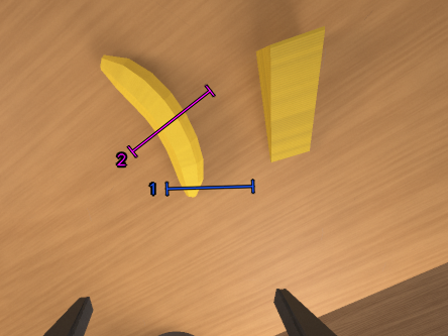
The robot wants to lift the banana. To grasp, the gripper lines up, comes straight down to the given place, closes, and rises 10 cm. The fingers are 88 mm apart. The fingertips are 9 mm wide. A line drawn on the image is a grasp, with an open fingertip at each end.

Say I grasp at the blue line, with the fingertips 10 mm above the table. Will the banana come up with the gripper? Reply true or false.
false
